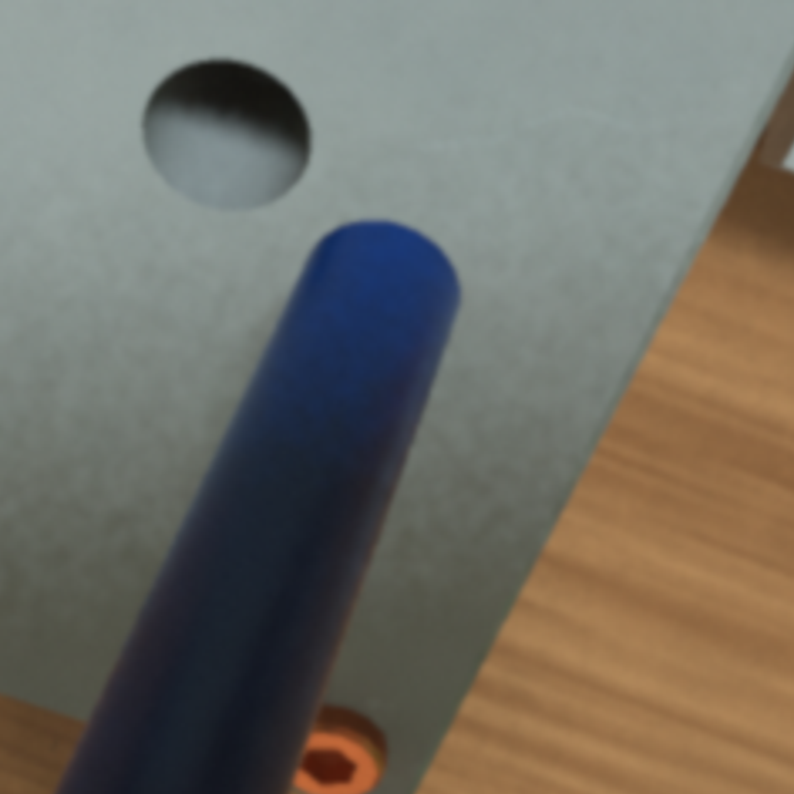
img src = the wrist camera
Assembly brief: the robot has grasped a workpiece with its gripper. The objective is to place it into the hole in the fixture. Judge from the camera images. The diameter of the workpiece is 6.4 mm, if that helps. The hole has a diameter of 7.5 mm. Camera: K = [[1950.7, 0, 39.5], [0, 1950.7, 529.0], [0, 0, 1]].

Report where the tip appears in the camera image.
(380, 290)

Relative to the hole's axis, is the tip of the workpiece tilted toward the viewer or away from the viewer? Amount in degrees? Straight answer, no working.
1° away

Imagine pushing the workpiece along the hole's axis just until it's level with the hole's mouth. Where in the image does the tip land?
(405, 184)

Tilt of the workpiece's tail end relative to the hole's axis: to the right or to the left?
left

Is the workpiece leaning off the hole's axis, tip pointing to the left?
no

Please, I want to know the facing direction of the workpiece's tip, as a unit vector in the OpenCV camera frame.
[0.34, -0.61, 0.72]

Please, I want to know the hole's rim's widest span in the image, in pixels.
172

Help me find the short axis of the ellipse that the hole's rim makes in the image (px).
148

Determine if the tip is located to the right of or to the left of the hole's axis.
right

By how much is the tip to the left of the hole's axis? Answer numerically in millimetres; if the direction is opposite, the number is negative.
-8.0

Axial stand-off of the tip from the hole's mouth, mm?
8.1 mm

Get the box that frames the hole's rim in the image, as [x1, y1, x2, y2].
[142, 59, 311, 210]

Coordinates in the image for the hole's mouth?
(226, 137)
